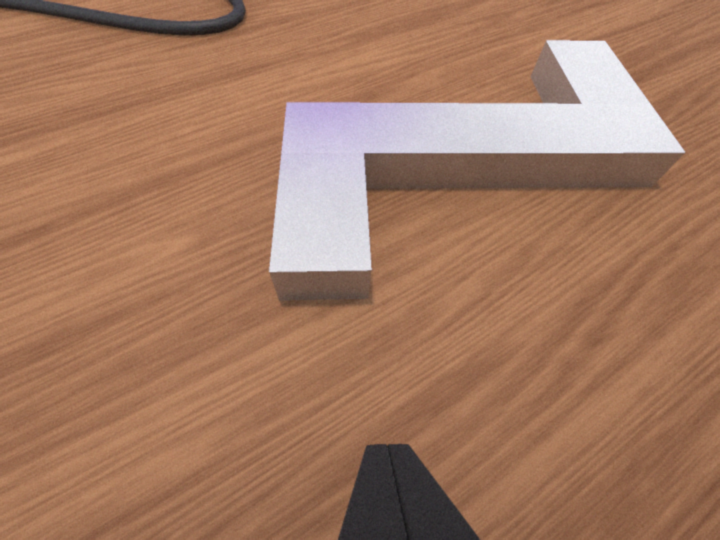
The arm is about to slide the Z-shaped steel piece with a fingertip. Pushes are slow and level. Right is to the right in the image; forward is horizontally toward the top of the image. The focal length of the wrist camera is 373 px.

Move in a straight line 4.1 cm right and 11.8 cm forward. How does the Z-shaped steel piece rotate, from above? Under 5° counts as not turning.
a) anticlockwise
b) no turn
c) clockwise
b

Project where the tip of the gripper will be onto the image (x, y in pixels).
[475, 134]

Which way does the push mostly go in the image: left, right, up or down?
up

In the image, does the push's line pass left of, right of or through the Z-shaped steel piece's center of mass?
Through it

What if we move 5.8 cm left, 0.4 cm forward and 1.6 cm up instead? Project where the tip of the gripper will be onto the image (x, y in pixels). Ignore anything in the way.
[116, 419]
